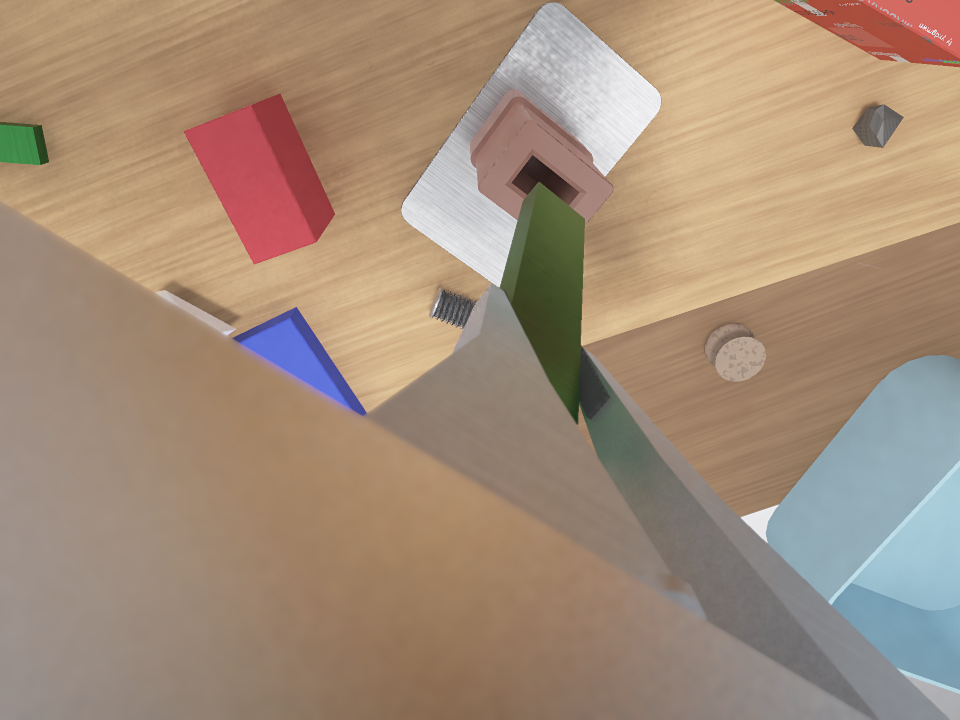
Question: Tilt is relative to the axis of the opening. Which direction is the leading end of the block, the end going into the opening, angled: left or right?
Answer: right
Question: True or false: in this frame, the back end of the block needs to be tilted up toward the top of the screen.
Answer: True
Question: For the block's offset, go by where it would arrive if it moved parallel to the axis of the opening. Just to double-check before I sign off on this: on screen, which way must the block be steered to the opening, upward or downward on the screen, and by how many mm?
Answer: Downward, 4.7 mm
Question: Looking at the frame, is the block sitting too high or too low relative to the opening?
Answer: Too high
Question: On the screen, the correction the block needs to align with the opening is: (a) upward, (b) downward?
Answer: (b) downward
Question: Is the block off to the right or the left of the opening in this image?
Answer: The left
